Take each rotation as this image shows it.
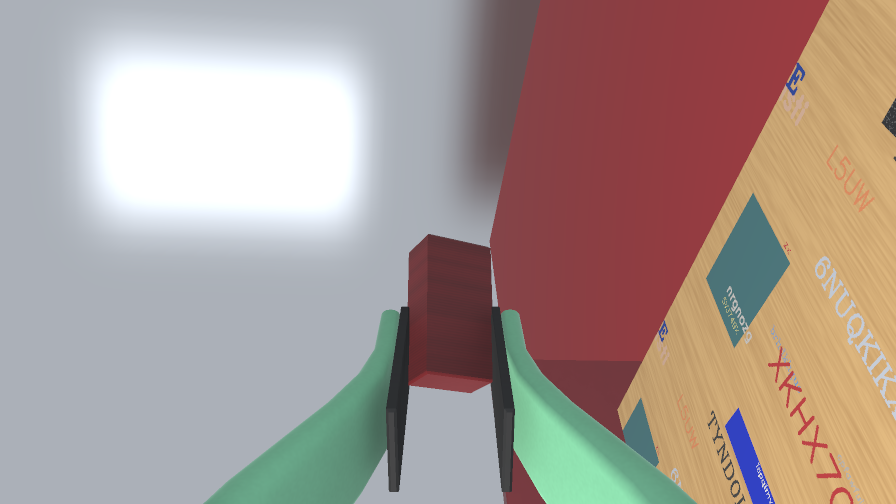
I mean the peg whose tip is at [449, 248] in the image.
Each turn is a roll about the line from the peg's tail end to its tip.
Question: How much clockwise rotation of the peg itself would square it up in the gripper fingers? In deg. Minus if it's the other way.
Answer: -26
